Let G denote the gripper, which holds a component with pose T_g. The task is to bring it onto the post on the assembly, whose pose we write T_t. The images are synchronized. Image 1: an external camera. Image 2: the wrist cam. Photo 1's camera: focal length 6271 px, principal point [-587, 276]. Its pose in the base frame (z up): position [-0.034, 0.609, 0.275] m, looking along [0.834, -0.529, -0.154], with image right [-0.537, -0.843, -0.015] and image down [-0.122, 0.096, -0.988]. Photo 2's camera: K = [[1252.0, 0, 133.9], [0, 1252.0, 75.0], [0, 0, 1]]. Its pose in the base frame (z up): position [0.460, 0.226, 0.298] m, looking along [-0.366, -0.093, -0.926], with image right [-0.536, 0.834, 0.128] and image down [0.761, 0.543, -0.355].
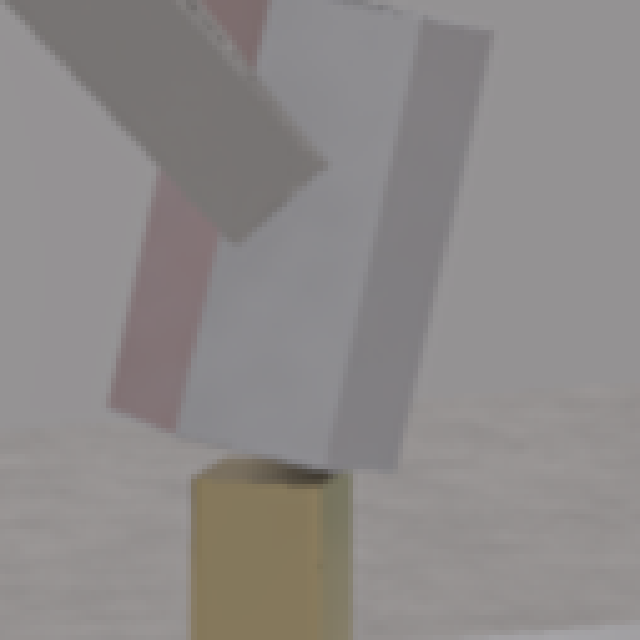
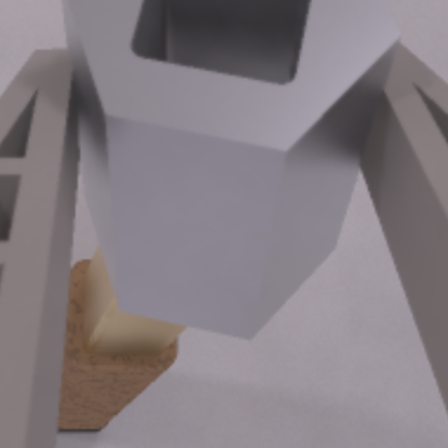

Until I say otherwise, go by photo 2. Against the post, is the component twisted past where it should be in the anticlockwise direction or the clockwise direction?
clockwise
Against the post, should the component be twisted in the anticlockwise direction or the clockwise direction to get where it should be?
anticlockwise
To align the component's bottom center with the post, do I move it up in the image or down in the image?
up
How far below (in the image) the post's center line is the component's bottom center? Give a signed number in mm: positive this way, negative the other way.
1.7
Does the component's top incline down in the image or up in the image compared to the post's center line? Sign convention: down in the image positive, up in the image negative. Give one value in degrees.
-10
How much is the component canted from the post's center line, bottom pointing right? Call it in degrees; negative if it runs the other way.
8
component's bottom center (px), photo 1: [250, 442]
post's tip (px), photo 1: [272, 470]
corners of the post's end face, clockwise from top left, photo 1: [187, 478], [228, 455], [356, 463], [318, 487]
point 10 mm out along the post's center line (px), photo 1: [273, 367]
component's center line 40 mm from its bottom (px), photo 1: [341, 29]
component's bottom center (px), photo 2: [208, 223]
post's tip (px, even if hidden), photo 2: [189, 214]
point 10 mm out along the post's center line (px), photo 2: [205, 190]
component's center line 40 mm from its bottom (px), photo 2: [224, 21]
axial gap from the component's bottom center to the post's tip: 2.9 mm
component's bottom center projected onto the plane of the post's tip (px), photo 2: [203, 229]
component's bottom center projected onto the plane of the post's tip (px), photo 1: [250, 472]
